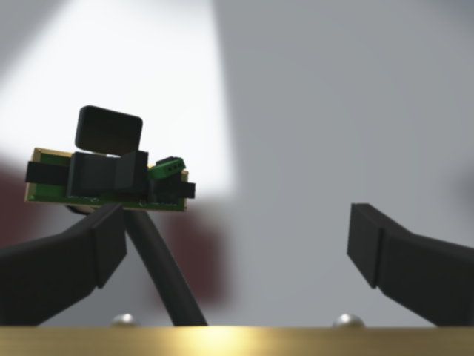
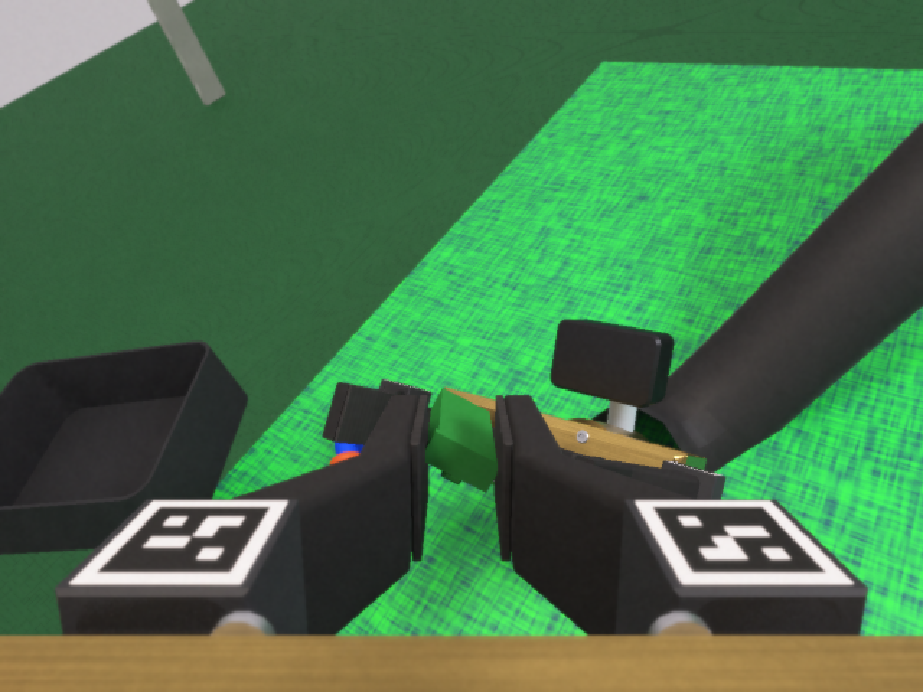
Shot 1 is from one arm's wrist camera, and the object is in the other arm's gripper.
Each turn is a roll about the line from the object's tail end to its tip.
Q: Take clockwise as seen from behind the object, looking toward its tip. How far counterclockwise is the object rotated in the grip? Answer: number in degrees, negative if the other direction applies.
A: -28
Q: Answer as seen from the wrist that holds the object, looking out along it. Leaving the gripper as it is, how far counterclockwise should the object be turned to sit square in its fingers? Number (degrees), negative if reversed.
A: 28
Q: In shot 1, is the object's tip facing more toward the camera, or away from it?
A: Toward
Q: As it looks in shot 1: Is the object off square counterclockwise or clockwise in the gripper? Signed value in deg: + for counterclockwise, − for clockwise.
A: 28
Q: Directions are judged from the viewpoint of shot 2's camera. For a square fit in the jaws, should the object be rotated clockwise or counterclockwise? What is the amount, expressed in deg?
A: Counterclockwise, 28 deg
